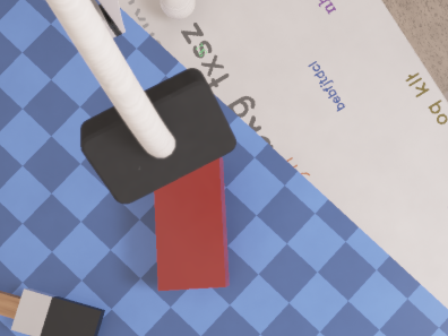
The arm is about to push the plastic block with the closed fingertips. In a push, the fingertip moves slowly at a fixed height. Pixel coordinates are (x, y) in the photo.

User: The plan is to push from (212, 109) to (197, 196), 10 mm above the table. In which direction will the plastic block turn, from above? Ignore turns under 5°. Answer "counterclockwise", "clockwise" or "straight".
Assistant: straight
